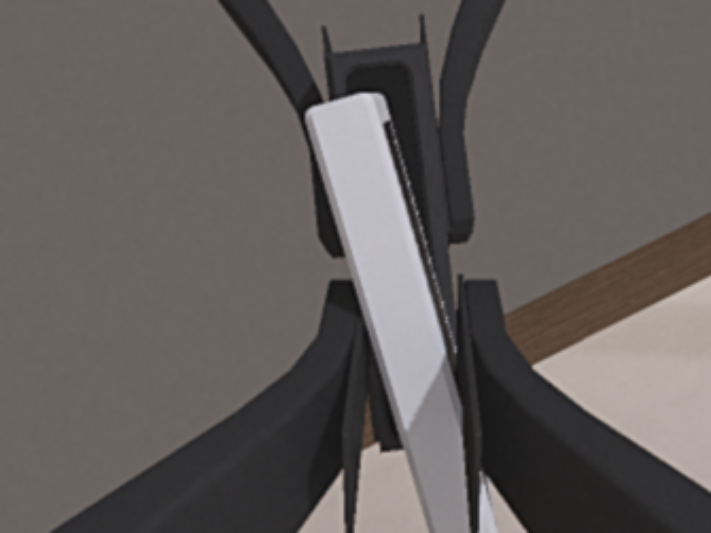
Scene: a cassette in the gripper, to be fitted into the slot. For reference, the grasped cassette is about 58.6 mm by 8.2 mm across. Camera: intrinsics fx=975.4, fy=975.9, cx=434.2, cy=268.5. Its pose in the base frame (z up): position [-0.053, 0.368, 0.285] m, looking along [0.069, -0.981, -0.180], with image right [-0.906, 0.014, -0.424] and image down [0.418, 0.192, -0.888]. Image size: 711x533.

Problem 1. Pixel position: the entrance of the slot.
[398, 258]

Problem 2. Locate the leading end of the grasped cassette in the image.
[409, 279]

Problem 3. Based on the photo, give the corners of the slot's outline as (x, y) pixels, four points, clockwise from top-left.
[343, 70], [407, 63], [450, 433], [390, 440]

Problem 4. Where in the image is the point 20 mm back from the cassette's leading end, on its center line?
[407, 305]

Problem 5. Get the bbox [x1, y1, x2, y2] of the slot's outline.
[343, 63, 450, 440]

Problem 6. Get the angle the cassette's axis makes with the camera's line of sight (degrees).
11

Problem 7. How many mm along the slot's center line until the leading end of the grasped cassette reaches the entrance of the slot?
Unclear when looking along the axis: about 0 to 14 mm. A look from the side would help.

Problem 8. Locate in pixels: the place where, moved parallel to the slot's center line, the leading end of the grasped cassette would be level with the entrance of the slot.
[408, 277]

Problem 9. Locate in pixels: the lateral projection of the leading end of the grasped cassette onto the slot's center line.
[398, 259]

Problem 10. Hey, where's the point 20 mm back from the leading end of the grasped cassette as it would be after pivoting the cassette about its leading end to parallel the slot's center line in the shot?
[410, 304]

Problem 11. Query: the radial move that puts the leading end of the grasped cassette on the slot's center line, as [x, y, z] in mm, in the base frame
[0.2, 0.0, 3.5]

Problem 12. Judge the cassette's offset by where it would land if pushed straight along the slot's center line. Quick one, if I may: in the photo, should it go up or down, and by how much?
Up, 3.1 mm

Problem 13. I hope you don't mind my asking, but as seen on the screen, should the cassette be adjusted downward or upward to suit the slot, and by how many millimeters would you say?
Upward, 3.1 mm

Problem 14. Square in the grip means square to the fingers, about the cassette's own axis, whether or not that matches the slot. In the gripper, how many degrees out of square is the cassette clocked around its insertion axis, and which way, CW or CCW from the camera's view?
16° CCW

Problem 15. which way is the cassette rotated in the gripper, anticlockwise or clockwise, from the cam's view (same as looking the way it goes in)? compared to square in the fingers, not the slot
anticlockwise

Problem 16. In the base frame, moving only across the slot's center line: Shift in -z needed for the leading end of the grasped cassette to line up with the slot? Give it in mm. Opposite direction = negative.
-3.5

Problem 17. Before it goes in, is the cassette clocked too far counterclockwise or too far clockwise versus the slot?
counterclockwise

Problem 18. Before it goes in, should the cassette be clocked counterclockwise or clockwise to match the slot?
clockwise
